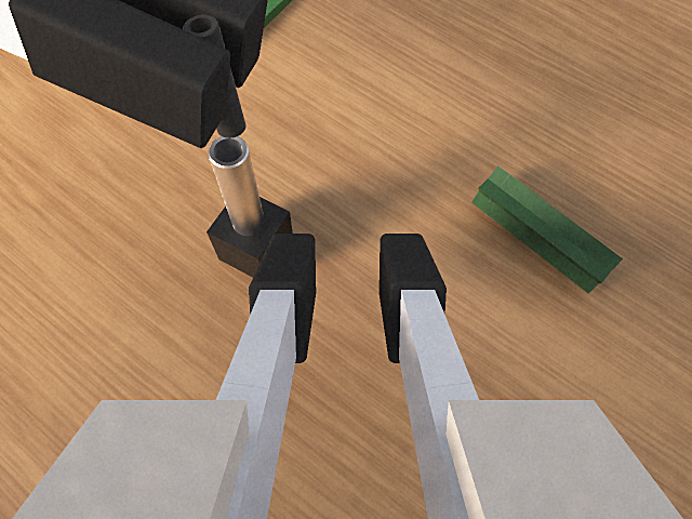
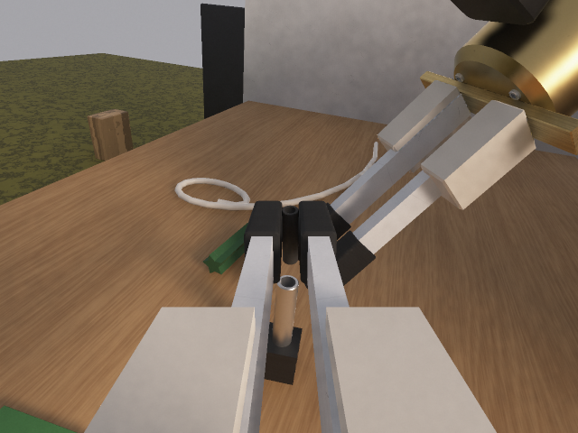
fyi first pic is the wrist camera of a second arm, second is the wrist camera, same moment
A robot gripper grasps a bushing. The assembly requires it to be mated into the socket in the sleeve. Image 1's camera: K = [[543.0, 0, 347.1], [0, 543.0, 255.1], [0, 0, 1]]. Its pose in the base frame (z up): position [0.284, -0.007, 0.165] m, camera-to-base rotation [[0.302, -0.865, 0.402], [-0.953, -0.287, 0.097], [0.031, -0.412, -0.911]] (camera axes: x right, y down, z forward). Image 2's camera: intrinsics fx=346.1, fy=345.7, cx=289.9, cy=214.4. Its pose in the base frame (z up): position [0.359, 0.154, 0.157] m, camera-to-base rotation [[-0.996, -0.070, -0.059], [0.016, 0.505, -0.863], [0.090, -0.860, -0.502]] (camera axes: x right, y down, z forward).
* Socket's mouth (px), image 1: [228, 150]
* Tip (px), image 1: [231, 127]
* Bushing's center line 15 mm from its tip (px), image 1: [214, 72]
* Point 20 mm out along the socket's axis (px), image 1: [211, 93]
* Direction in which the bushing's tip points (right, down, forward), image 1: [0.03, 0.51, 0.86]
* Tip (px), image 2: [290, 259]
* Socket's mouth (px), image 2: [287, 281]
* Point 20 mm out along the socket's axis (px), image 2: [292, 244]
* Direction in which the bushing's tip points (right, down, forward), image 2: [0.00, 0.81, 0.59]
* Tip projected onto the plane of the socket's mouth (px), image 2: [288, 277]
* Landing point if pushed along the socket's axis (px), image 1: [238, 153]
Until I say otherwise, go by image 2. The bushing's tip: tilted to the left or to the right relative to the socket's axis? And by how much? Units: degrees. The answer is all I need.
5° right
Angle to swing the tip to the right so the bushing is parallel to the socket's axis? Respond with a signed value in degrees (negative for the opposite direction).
-5
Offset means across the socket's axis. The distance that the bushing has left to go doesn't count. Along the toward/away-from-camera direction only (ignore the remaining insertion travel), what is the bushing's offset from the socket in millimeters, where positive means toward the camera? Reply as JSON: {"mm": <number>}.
{"mm": -2.7}
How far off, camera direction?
2.7 mm too far from the camera.
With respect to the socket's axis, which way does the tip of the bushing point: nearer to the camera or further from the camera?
Further
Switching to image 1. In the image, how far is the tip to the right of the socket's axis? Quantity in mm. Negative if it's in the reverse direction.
+2.1
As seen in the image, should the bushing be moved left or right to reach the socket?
Left
